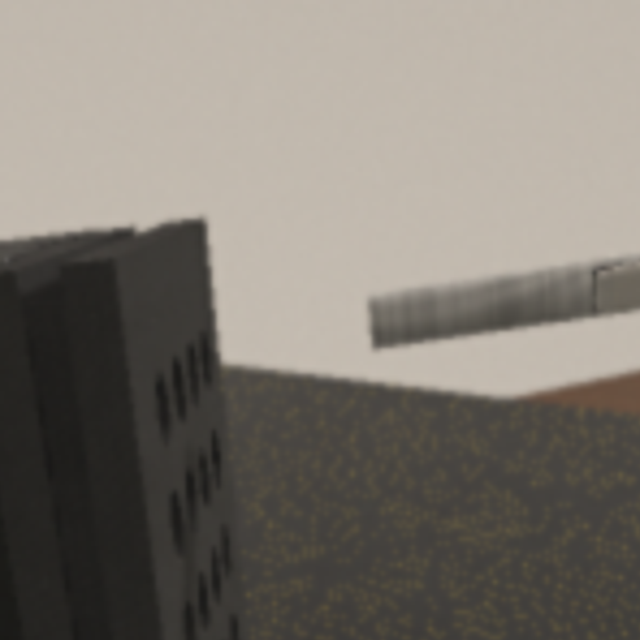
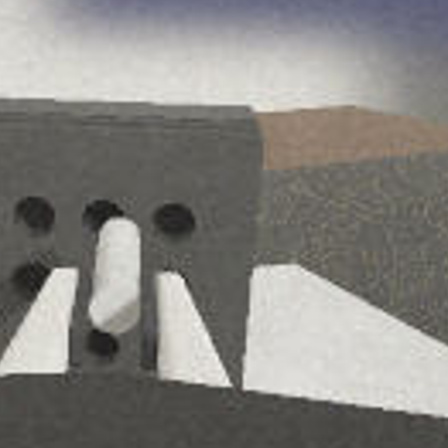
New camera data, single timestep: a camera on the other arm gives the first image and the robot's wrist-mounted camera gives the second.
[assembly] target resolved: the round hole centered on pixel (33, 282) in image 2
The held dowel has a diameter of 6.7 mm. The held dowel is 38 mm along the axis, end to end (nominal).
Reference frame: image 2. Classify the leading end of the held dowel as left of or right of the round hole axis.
right

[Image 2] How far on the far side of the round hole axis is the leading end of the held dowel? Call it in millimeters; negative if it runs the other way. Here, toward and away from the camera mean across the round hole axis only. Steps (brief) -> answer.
Image 2: tip at [119, 237], round hole at [33, 282]
Image 1: tip at [369, 322], round hole at [192, 500]
Let g be the gap along the axis, d the offset away from image 2's camera, and s the offset to the right in image 2
s ≈ 12.5 mm
In image 2 it looks -12.4 mm out along the axis: 0.35 g + 0.93 d - 0.09 s = -12.4
In image 1 it looks 24.7 mm out along the axis: 0.99 g - 0.01 d + 0.15 s = 24.7
Solving: g = 22.8 mm, d = -20.7 mm
Answer: -20.7

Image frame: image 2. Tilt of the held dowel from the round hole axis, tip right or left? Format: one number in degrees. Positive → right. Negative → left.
-1
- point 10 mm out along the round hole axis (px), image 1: [270, 493]
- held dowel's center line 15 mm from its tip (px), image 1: [488, 304]
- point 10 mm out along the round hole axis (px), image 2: [26, 299]
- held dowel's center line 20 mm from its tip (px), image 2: [117, 271]
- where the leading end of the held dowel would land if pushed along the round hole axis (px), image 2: [125, 203]
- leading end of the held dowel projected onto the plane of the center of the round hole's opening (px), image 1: [194, 342]
